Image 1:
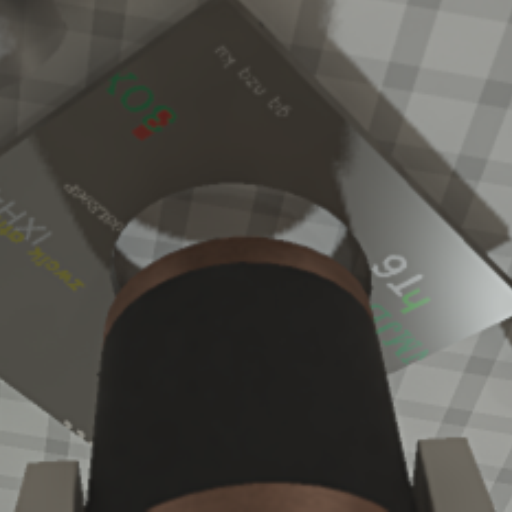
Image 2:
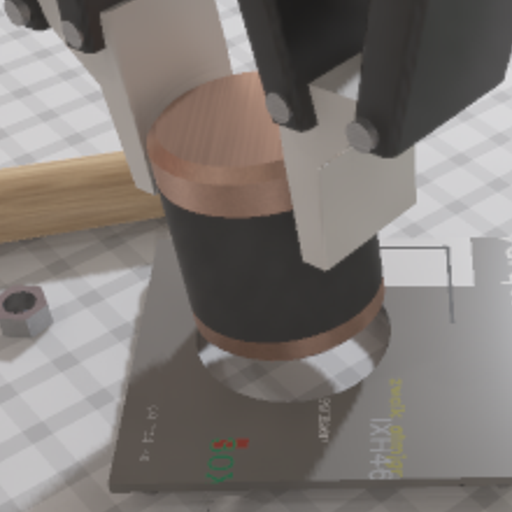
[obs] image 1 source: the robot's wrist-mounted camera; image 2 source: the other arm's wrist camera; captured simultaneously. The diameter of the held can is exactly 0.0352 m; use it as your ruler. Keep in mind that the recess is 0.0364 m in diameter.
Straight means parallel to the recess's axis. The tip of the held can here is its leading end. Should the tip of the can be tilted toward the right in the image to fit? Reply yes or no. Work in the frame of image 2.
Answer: no

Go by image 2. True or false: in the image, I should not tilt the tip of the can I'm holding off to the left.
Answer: False
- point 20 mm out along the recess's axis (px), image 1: (228,420)
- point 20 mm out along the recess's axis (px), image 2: (285,249)
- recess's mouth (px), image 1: (240,283)

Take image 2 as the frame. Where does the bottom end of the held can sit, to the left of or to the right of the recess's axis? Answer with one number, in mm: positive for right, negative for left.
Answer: 0

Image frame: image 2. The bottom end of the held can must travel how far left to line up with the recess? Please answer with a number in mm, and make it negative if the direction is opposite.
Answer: 0
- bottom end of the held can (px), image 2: (291,306)
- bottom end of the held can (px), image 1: (238,322)
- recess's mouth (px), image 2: (294,331)
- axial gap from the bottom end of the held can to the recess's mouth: 6 mm
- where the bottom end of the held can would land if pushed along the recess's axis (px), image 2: (294,330)
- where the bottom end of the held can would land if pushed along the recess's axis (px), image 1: (241,284)

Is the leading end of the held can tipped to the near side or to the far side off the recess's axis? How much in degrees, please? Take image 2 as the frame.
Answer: near side, 5 deg

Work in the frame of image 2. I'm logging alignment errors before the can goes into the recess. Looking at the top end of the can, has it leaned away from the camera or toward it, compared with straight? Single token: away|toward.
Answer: away
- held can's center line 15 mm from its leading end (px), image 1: (245,431)
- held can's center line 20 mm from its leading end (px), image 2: (272,215)
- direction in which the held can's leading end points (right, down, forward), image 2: [0.06, 0.73, 0.68]
